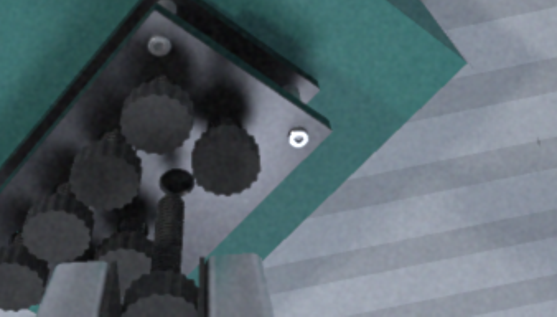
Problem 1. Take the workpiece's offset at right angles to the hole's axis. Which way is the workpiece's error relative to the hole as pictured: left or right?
Left
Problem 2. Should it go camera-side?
No.
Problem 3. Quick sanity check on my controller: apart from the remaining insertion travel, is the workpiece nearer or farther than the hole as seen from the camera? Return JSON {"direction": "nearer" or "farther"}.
{"direction": "nearer"}
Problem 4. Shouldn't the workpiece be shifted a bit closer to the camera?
No
